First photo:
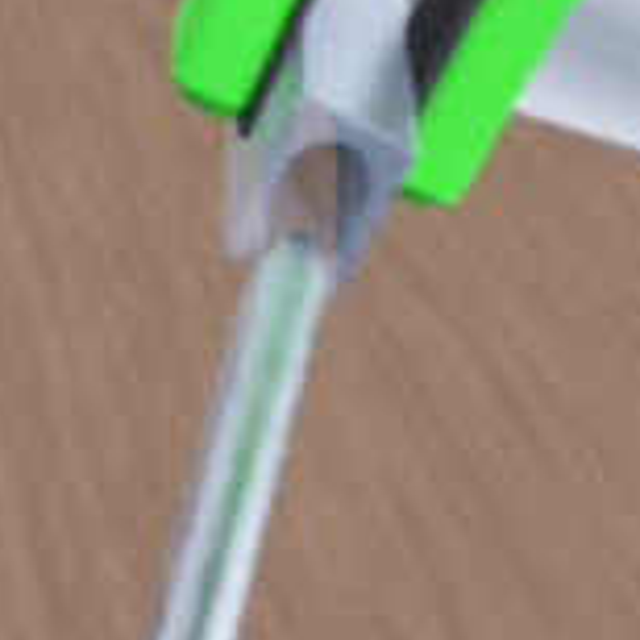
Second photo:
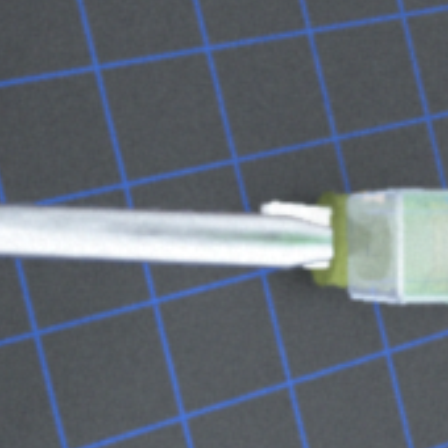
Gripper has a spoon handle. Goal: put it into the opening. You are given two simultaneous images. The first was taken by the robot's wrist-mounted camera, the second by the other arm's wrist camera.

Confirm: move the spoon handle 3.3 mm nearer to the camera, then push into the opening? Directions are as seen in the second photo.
Not yet. Swing the spoon handle's tail end 3 deg toward the bottom of the picture and 17 deg nearer to the camera, pivoting on its leading end. Then make that move, and guide it straight in.
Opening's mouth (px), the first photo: x=315, y=204
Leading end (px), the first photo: x=292, y=257
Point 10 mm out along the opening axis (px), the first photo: x=315, y=267
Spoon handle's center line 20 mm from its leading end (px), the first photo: x=238, y=452
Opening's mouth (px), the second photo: x=370, y=246
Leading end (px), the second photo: x=331, y=243
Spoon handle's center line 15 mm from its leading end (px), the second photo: x=173, y=237
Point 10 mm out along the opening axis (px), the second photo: x=268, y=247
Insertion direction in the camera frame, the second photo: [0.94, 0.00, 0.33]
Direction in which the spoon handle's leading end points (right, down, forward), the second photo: [1.00, 0.04, 0.04]
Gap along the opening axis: 2.8 mm
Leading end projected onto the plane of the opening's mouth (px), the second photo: x=358, y=243
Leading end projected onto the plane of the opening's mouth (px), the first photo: x=292, y=240
